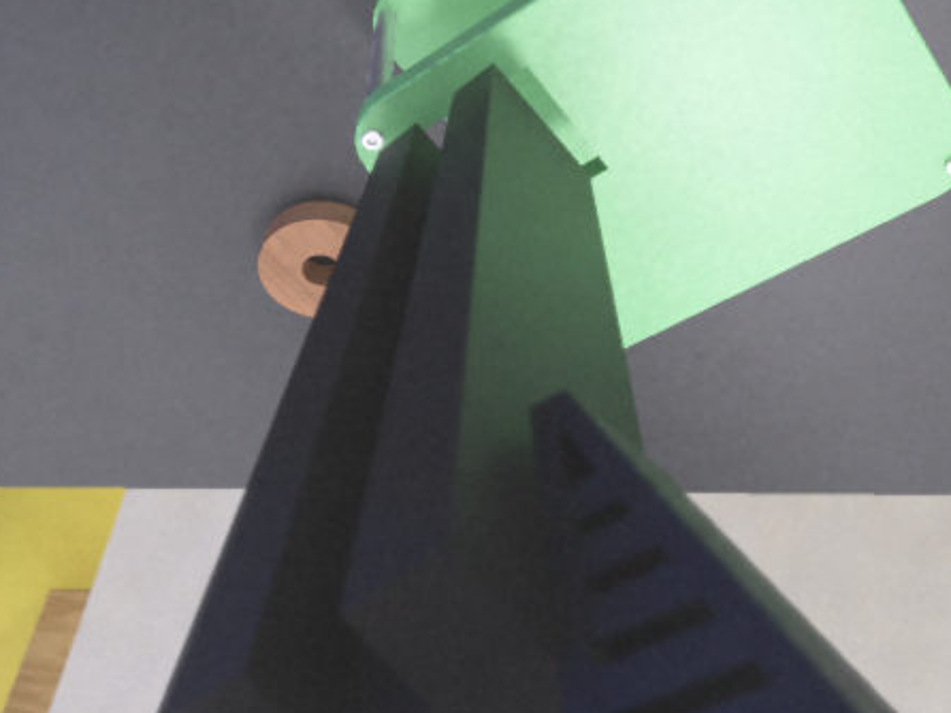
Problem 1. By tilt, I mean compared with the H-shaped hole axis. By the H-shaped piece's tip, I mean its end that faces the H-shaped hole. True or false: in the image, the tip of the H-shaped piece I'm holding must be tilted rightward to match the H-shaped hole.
False
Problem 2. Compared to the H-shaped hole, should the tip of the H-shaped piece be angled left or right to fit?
Left.
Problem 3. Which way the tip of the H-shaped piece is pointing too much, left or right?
It points too much to the right.
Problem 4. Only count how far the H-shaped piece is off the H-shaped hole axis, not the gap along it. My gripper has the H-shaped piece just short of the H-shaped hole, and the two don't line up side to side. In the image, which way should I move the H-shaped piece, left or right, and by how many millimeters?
Right, 4.5 mm
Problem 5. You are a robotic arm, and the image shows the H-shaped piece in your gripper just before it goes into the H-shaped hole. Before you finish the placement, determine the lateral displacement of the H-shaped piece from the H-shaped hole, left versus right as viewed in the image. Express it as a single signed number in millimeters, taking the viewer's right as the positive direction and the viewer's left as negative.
-4.5 mm
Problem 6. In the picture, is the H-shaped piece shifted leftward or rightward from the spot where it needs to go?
It's shifted leftward.
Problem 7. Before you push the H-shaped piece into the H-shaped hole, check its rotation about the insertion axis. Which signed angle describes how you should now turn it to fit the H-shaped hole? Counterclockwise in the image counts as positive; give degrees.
-4.5°
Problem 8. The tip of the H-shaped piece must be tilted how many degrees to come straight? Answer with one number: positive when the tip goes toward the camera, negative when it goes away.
+12.5°
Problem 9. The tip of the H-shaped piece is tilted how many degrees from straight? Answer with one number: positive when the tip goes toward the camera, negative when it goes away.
-12.5°
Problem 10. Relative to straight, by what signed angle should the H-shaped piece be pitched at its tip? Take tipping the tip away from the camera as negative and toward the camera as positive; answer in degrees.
+12.5°
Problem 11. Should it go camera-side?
No.
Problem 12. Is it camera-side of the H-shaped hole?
Yes.
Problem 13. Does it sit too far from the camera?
No.
